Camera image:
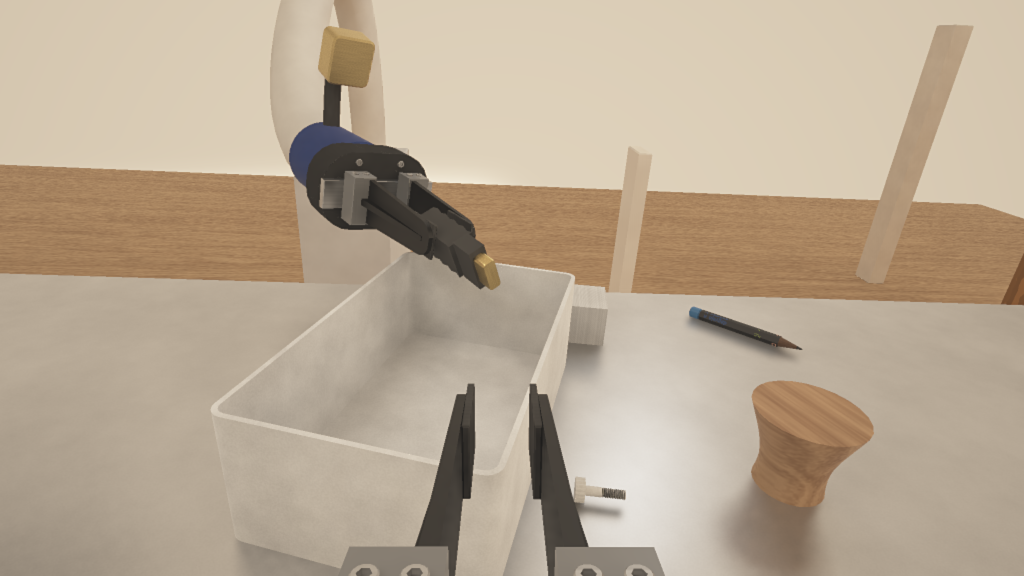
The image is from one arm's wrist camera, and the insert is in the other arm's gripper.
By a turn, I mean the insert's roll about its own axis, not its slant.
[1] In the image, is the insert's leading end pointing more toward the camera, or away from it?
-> Toward

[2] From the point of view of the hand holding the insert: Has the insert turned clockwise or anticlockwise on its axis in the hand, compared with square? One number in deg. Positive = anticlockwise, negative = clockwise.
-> -30.7
